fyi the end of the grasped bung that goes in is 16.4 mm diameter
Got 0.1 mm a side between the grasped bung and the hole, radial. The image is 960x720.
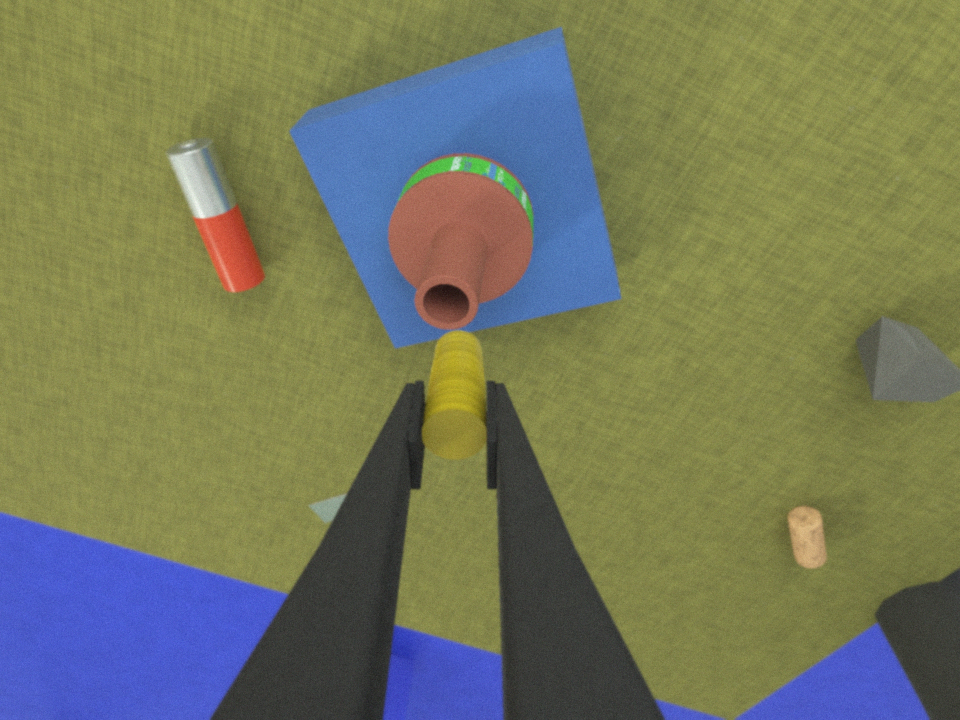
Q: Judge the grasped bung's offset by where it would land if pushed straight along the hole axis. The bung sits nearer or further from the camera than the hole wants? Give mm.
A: Nearer, 4.4 mm.
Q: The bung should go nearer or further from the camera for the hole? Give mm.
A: Further, 4.4 mm.
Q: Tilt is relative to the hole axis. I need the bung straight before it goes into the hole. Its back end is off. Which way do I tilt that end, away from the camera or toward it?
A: Away from the camera.
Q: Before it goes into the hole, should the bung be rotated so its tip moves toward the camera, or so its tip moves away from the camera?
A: It should be rotated so its tip moves toward the camera.
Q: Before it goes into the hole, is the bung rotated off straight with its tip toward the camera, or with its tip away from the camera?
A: It's rotated with its tip away from the camera.
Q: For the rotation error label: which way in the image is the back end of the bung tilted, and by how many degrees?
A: Right, 4°
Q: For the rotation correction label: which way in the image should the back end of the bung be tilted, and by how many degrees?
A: Left, 4°
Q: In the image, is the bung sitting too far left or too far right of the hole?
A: Right
